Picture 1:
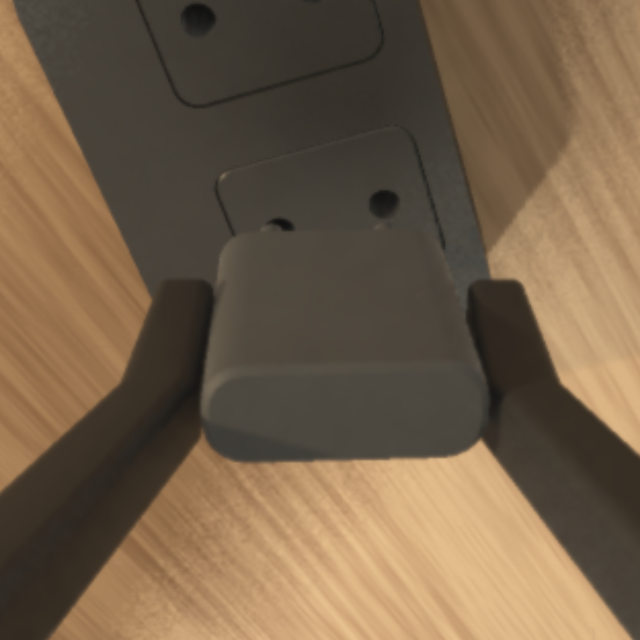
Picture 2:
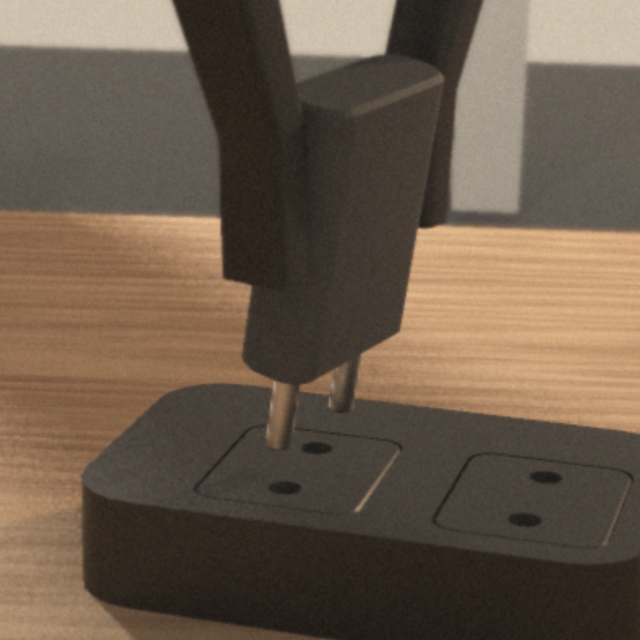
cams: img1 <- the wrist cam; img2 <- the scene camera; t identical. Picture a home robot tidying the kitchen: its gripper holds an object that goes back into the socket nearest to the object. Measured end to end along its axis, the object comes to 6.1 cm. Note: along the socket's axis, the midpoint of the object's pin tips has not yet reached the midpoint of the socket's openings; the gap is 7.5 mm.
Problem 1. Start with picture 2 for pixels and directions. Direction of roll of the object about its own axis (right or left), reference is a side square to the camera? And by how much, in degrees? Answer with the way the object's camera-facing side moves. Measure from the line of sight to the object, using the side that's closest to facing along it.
29° left
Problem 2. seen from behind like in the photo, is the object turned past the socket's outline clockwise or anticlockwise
clockwise
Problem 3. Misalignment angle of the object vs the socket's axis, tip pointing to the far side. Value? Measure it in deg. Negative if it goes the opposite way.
7
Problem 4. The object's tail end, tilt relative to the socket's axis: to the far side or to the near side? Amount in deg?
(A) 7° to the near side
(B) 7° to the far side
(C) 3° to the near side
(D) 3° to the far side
A
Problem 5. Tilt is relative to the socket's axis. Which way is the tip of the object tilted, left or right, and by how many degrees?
Left, 7 degrees
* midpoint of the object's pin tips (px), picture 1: (328, 234)
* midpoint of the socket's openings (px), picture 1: (331, 218)
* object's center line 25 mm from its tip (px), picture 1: (334, 294)
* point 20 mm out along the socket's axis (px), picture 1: (330, 280)
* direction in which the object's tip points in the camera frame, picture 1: [-0.04, -0.43, 0.90]
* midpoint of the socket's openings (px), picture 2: (301, 467)
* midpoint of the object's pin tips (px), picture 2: (310, 426)
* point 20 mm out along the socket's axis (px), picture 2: (303, 355)
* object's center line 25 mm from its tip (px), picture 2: (331, 291)
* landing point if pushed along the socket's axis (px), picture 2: (308, 468)
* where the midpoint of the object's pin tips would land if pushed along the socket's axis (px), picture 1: (328, 212)
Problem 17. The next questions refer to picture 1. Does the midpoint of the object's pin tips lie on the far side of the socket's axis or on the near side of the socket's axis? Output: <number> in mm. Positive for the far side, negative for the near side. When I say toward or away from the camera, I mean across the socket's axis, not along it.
-1.3
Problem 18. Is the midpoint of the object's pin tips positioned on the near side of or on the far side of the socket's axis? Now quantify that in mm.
1.3 mm to the near side
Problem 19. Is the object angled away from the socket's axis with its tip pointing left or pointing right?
left
